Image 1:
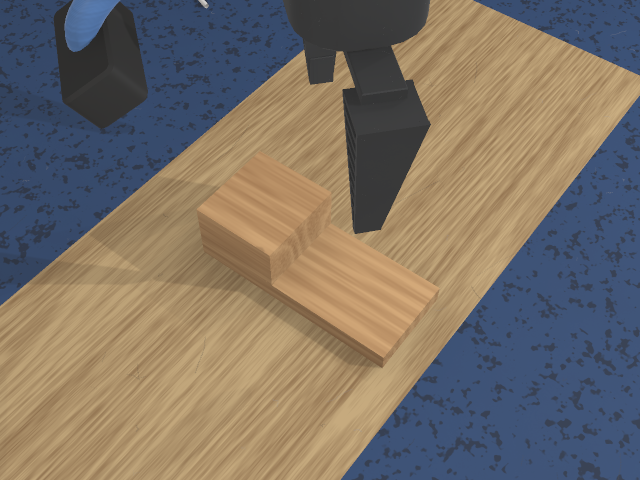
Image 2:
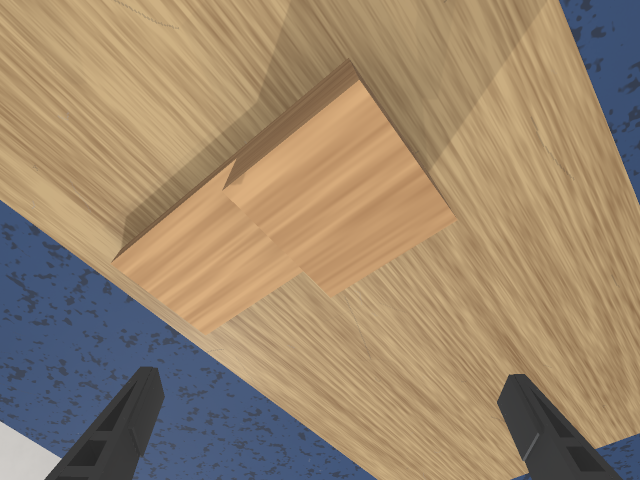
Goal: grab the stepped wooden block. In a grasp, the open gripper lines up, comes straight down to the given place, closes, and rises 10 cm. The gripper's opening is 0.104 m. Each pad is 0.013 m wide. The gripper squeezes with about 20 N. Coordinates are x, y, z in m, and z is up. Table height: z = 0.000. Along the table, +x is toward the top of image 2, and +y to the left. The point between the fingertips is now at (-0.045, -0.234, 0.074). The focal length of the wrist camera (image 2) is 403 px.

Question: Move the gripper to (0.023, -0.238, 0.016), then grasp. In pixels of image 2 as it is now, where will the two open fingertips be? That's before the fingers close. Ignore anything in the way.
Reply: (189, 102) and (496, 114)

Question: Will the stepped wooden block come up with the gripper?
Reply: No.
